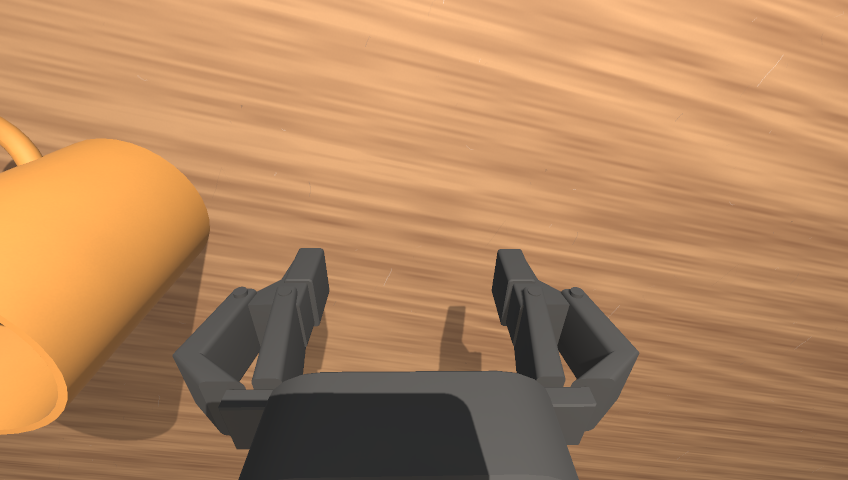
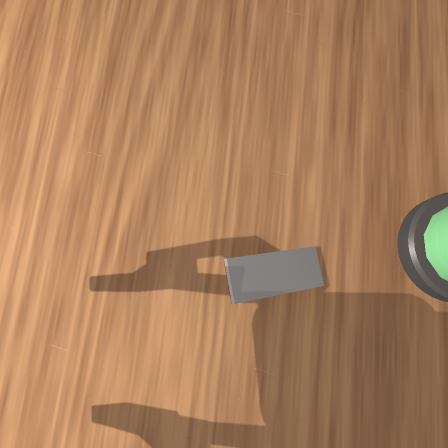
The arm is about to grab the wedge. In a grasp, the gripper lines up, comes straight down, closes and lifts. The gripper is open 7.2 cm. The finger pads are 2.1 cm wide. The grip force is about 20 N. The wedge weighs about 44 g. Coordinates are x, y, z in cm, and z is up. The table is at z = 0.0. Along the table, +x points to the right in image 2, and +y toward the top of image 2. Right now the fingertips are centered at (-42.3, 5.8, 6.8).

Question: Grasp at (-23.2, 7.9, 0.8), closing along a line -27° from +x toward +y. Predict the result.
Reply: It slips out as the fingers close.
